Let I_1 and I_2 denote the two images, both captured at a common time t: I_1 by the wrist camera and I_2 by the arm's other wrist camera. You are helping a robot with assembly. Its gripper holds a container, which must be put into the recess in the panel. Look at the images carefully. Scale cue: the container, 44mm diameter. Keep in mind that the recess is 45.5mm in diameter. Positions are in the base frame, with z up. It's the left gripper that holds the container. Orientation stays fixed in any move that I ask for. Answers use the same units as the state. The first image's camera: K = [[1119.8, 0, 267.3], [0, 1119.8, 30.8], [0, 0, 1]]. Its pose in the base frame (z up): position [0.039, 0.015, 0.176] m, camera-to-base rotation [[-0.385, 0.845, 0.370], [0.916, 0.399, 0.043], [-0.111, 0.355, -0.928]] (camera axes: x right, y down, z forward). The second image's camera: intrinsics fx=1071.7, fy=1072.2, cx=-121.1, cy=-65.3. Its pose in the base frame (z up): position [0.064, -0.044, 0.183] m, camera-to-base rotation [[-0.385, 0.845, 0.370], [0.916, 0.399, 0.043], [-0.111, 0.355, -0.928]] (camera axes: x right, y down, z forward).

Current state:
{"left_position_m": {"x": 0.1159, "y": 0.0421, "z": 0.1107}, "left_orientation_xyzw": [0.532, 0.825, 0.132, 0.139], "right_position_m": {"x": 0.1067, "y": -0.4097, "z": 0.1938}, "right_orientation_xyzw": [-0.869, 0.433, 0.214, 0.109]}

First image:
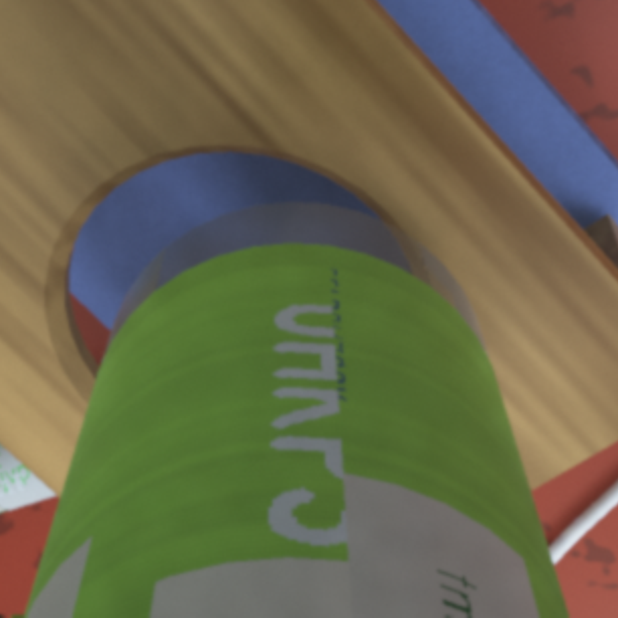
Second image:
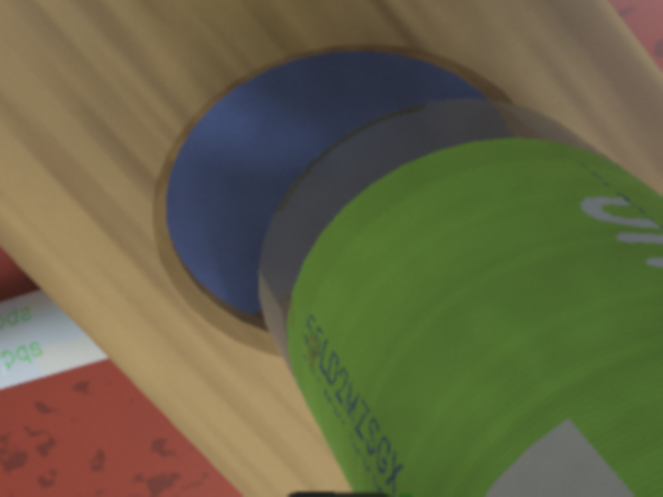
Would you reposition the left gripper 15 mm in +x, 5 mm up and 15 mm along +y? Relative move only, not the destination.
{"x": 0.0150, "y": 0.0150, "z": 0.0050}
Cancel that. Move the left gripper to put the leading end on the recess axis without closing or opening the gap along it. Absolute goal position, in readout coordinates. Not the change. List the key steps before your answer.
Now at {"x": 0.1159, "y": 0.0421, "z": 0.1107}
Move by {"x": 0.0032, "y": -0.0074, "z": 0.0000}
x: 0.1159 + 0.0032 = 0.1191
y: 0.0421 - 0.0074 = 0.0347
z: 0.1107 + 0.0000 = 0.1107
So: {"x": 0.1191, "y": 0.0347, "z": 0.1107}
